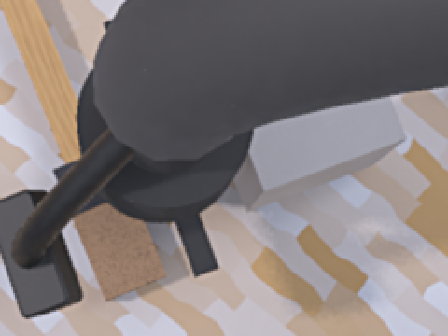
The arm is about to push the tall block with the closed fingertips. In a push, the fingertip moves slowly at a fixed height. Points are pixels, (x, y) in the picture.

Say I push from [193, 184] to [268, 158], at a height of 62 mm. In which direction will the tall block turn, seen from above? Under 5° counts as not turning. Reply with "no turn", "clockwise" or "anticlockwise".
no turn
